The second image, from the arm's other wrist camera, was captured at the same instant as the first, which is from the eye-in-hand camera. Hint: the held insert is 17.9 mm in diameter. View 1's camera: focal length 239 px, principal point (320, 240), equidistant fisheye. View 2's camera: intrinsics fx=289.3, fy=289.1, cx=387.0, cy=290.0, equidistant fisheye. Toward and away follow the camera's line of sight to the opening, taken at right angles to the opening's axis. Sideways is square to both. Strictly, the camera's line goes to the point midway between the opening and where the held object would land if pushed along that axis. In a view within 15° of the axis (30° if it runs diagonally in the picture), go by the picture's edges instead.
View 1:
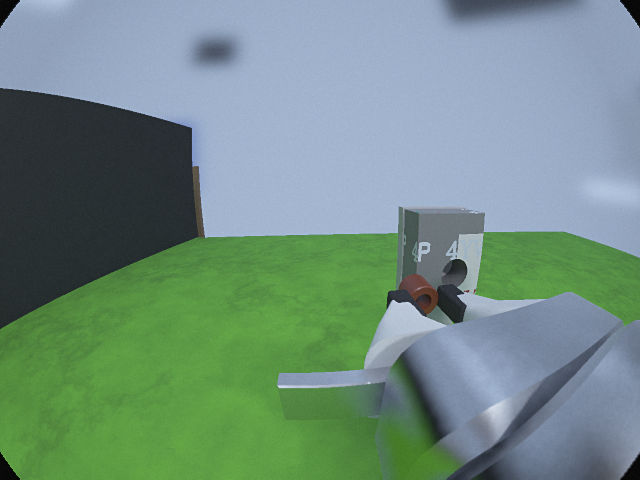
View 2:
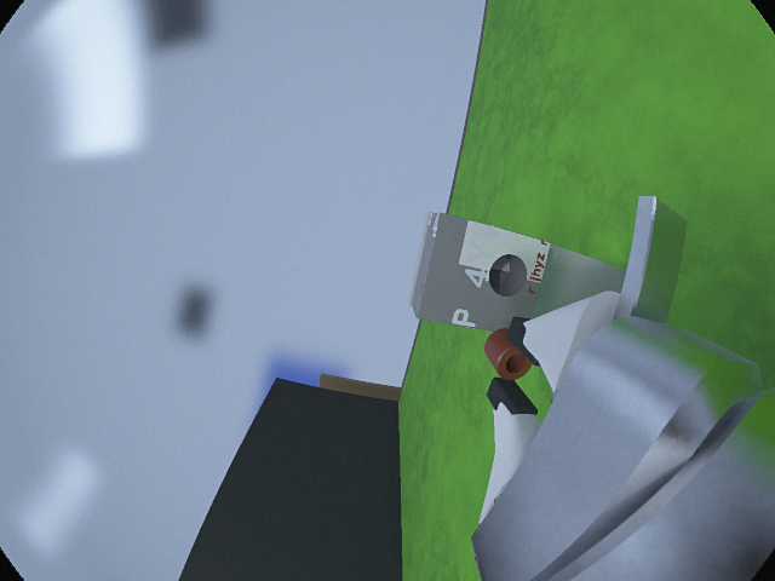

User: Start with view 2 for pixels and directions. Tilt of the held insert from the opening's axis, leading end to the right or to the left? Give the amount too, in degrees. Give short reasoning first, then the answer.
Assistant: Leading end at (501, 345)
10 mm back along its center line: (509, 354)
If it were straight, that would be at (509, 354)
The difference has a component of 0.2 px to the left
At about 1.97 px/mm, that's 0.2 / 1.97 = 0.1 mm
Its rear end leans asin(0.1 / 10) = 1° that way, so its leading end points to the right
Answer: 1 degree right
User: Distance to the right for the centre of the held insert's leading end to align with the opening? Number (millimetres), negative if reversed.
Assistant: 2.7
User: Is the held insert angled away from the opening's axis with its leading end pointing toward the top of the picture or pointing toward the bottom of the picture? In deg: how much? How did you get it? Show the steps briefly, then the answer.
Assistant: Leading end at (501, 345)
10 mm back along its center line: (509, 354)
If it were straight, that would be at (509, 354)
The difference has a component of 0.7 px toward the bottom of the picture
At about 2.02 px/mm, that's 0.7 / 2.02 = 0.3 mm
Its rear end leans asin(0.3 / 10) = 2° that way, so its leading end points toward the top of the picture
Answer: 2 degrees up
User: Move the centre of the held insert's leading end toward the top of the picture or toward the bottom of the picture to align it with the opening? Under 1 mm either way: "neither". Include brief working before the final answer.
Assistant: Leading end at (501, 345), opening at (508, 275)
Gap along the axis ≈ 6.7 mm
Pushed straight in, it lands at (496, 340)
Its miss has a component of 64.8 px toward the bottom of the picture
Scale that way ≈ 1.98 px/mm
Offset = 64.8 / 1.98 = 32.7 mm
Answer: Up
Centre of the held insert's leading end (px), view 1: (412, 288)
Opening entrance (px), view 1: (454, 274)
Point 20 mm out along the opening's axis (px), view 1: (471, 285)
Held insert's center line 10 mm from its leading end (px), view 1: (418, 295)
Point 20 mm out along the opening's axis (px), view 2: (527, 284)
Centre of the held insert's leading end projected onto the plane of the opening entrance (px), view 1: (409, 284)
